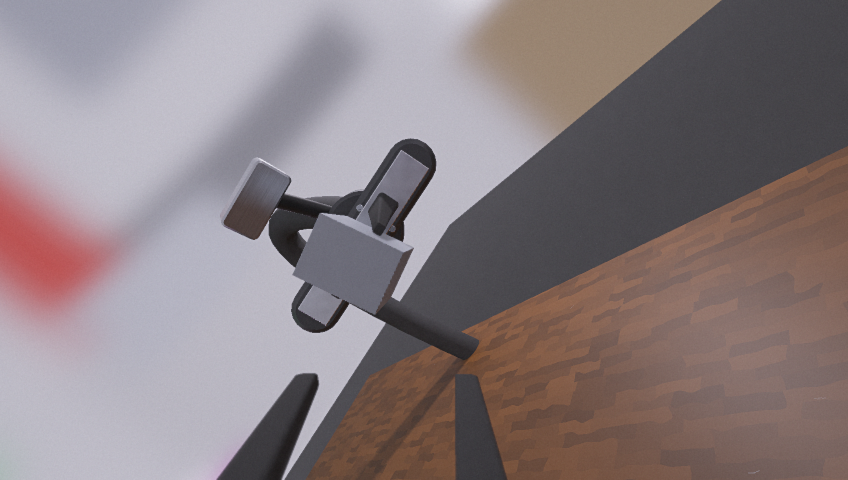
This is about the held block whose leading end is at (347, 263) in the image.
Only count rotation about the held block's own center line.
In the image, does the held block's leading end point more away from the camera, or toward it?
Toward
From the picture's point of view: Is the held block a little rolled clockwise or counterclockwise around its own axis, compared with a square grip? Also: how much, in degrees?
8.7° counterclockwise
